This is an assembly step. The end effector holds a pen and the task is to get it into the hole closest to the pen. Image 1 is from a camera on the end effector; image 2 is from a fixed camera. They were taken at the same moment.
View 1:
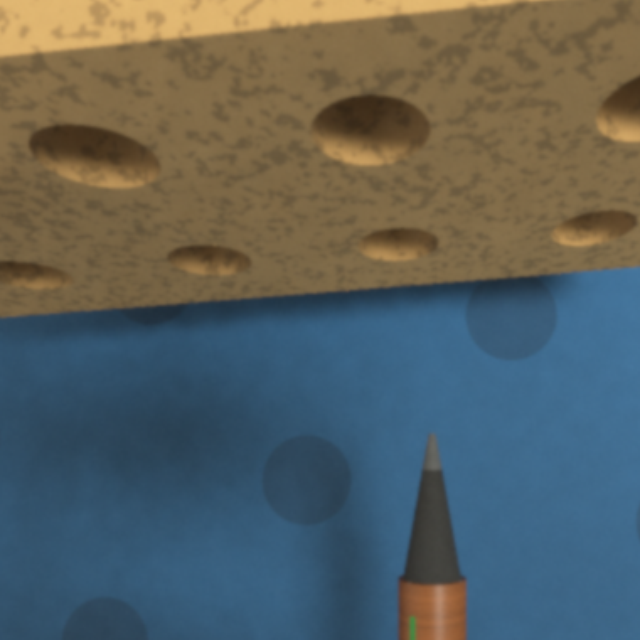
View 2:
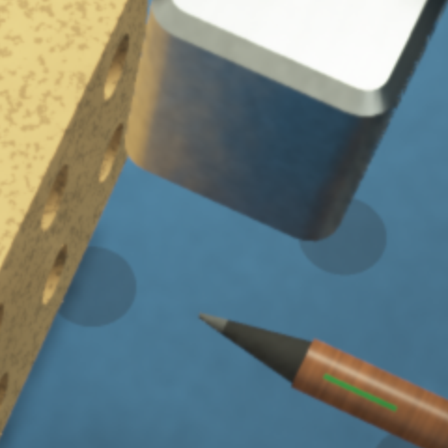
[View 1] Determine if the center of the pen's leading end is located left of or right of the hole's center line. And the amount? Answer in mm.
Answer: Right, 2.5 mm

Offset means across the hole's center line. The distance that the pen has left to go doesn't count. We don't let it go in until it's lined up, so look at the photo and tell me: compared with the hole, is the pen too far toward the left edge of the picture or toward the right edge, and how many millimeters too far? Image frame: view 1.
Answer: Toward the right edge, 2.5 mm

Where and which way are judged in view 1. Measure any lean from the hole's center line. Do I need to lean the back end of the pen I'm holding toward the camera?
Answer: Yes.

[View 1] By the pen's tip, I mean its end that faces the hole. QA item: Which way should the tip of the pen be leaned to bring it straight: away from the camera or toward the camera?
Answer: The tip should be leaned 3° away from the camera.

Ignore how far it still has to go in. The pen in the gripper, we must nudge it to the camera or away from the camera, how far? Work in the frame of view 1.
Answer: To the camera, 1.1 mm.

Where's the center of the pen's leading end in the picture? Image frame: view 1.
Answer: x=432, y=433

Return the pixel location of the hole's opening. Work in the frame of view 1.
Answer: x=398, y=245

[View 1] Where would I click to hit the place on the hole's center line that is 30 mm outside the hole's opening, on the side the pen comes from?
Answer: x=414, y=515

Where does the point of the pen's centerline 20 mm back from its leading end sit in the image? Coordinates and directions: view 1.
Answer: x=432, y=613

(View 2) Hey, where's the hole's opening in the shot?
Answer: x=55, y=274

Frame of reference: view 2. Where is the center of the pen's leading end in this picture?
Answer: x=199, y=315

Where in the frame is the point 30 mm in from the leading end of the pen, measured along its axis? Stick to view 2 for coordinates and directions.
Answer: x=393, y=405

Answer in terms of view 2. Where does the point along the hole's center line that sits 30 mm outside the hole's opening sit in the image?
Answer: x=253, y=347

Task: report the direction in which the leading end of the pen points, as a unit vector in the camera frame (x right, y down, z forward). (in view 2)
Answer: [-0.90, -0.43, 0.11]

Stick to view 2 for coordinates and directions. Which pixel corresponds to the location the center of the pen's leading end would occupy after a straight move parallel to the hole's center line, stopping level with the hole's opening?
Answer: x=61, y=264

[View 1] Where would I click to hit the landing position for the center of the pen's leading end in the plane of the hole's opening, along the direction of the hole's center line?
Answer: x=420, y=247

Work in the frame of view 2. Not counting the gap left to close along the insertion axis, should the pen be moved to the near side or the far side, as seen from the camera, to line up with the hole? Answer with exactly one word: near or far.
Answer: near

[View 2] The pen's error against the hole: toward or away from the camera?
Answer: Away
